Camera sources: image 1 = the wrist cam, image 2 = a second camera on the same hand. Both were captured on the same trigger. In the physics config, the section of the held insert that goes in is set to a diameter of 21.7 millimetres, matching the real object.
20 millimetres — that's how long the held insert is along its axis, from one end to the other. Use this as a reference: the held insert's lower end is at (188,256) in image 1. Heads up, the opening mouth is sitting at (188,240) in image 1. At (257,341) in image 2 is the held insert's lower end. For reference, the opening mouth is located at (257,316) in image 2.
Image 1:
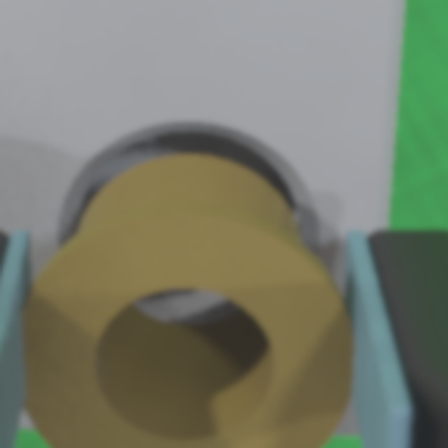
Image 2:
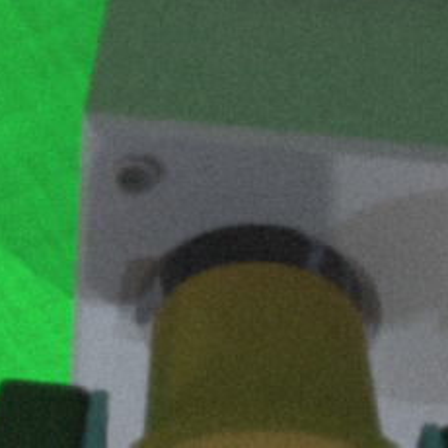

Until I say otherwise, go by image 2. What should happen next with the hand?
It's lined up and straight, so slide it straight in.
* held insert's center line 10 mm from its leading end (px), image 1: (186,309)
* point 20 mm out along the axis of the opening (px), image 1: (185,348)
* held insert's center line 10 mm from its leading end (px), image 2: (261,437)
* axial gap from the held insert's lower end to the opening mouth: 3.1 mm
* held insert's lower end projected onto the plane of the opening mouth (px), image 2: (256,315)
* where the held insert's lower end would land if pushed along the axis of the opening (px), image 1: (189,241)

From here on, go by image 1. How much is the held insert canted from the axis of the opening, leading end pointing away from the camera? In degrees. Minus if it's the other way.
0
